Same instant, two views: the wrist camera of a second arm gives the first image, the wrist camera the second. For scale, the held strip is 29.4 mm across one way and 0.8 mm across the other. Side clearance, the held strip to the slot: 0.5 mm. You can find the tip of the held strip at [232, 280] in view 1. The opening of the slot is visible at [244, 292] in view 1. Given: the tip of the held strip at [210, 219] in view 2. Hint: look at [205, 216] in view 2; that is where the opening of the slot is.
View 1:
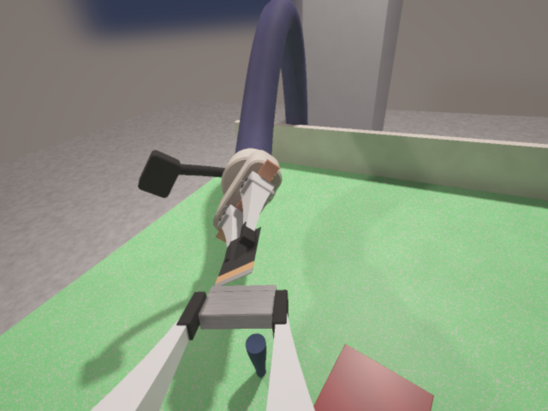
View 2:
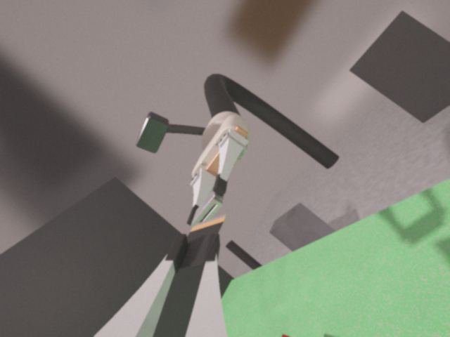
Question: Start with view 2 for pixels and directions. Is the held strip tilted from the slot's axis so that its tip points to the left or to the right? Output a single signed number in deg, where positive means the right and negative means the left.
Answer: 10.5
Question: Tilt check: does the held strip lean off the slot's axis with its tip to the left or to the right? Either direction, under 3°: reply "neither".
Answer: Right
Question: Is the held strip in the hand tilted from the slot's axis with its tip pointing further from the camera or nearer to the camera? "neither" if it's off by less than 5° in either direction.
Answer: neither
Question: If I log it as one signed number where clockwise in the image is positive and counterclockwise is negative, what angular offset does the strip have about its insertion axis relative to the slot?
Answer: 26.4°
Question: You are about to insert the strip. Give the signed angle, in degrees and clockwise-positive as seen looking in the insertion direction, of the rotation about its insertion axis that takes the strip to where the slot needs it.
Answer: -26.4°
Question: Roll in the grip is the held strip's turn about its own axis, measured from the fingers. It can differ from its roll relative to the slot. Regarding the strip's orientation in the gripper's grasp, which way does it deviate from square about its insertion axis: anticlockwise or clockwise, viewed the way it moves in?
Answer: Anticlockwise
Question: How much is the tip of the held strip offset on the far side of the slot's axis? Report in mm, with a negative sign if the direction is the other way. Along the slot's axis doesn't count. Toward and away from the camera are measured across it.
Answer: -9.0
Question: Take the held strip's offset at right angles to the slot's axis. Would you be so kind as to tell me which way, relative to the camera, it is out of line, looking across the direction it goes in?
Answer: Toward the camera
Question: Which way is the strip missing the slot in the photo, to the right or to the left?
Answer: It's missing it to the right.
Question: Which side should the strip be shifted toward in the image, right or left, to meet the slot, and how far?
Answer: Left, 4.4 mm
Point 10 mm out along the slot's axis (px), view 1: [247, 282]
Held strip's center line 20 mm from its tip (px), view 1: [238, 259]
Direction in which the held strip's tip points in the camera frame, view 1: [-0.07, 0.48, -0.87]
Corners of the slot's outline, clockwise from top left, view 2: [214, 203], [216, 205], [197, 227], [195, 226]
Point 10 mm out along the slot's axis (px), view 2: [203, 224]
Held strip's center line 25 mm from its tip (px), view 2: [198, 240]
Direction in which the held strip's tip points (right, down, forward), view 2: [0.26, -0.34, 0.90]
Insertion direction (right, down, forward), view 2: [0.10, -0.44, 0.89]
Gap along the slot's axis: 13.0 mm
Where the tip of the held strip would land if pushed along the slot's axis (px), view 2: [213, 209]
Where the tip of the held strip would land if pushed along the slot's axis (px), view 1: [227, 293]
